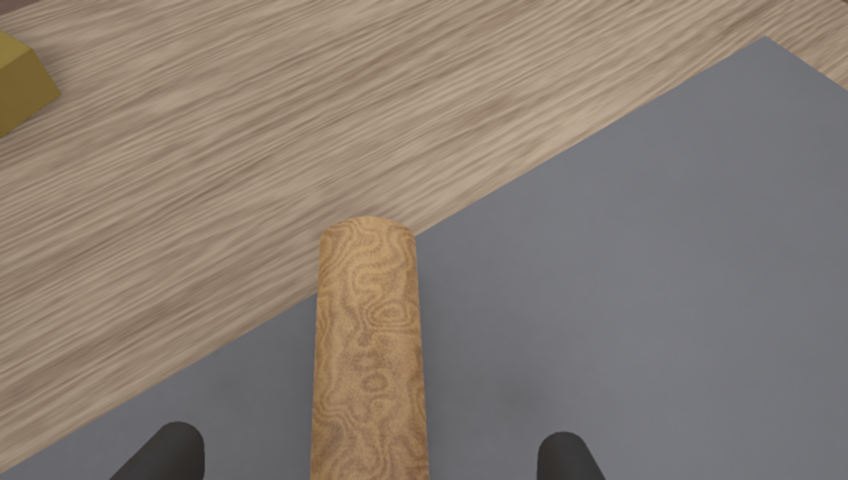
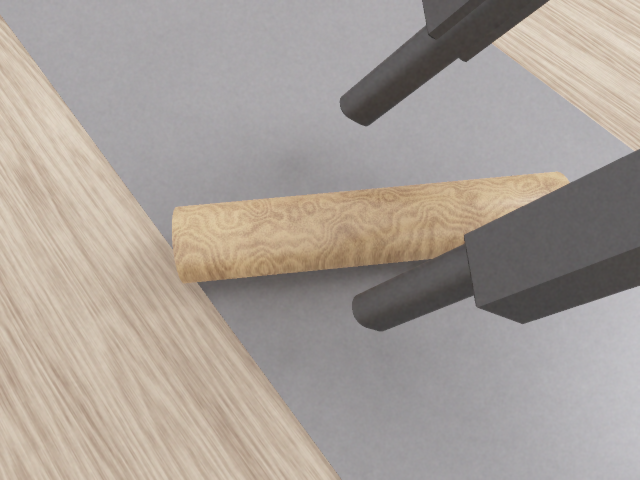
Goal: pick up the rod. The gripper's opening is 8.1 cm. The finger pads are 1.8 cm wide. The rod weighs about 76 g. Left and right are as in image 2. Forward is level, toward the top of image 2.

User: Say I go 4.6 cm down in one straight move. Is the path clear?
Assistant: No
